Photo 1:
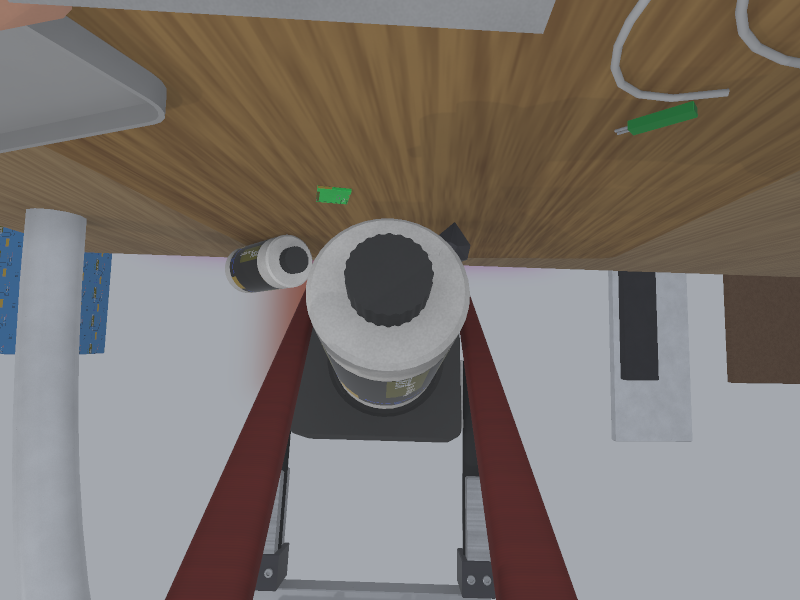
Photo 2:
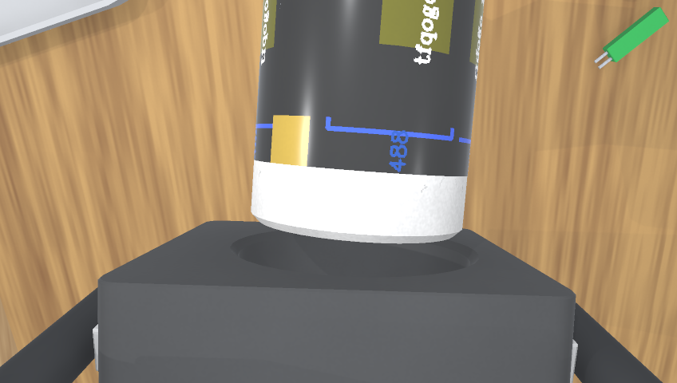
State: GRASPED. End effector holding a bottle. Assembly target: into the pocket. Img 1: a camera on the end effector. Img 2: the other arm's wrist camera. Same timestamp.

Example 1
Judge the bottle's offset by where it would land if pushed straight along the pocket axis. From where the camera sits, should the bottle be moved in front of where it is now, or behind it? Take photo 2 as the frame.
behind
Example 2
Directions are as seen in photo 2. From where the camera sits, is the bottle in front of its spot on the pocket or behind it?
in front
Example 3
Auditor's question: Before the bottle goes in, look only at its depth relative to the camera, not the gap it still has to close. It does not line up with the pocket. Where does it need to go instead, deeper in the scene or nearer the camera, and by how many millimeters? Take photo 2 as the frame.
Deeper in the scene, 1.9 mm
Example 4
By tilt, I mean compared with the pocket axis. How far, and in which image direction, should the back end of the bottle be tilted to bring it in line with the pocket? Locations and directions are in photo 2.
2° to the left
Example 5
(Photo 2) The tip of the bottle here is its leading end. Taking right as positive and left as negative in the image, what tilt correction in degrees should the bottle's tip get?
2°
